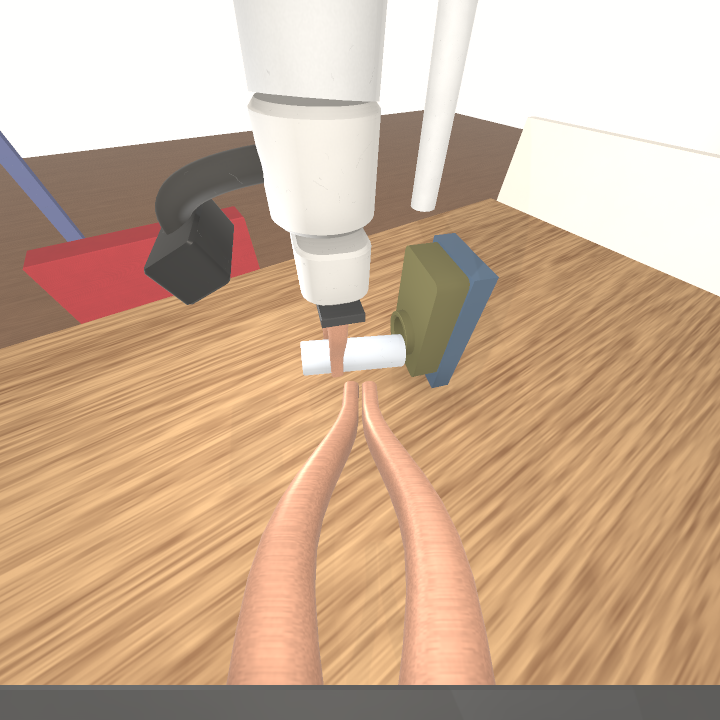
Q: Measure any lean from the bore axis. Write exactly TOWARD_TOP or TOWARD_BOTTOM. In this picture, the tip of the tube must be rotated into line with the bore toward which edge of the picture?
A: TOWARD_TOP
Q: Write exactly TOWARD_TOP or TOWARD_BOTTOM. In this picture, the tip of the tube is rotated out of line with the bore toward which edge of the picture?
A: TOWARD_BOTTOM
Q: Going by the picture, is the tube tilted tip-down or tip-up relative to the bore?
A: tip-down
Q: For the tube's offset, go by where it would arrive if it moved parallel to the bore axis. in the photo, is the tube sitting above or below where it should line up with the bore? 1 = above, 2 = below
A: 2
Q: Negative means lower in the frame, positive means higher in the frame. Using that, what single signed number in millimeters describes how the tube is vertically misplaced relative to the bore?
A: -15.3 mm
